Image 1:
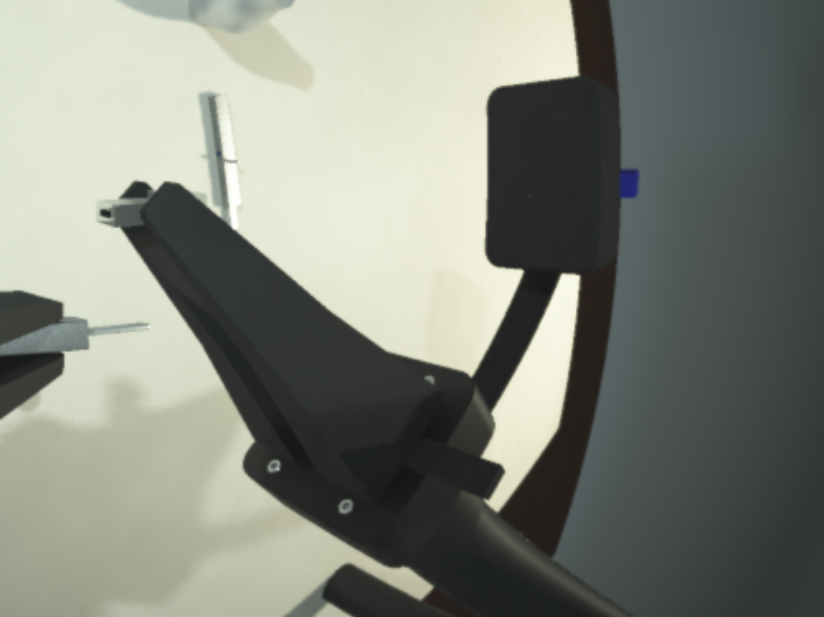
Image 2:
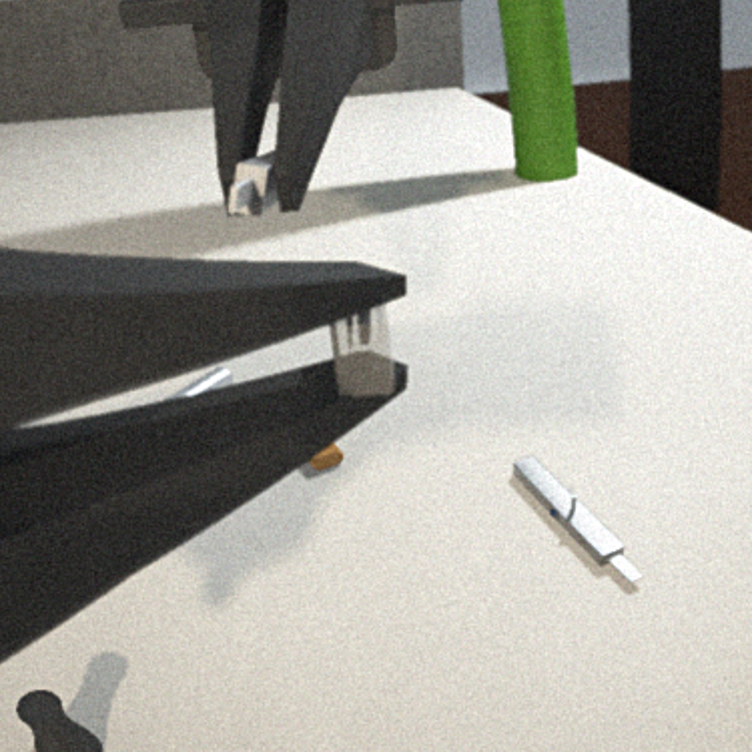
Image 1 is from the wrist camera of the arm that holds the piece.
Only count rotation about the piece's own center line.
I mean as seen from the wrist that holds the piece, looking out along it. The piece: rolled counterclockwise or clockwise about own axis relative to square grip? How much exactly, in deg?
14° counterclockwise
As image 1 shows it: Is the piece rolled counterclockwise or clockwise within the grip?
counterclockwise
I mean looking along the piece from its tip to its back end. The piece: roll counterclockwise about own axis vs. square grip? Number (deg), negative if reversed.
-14
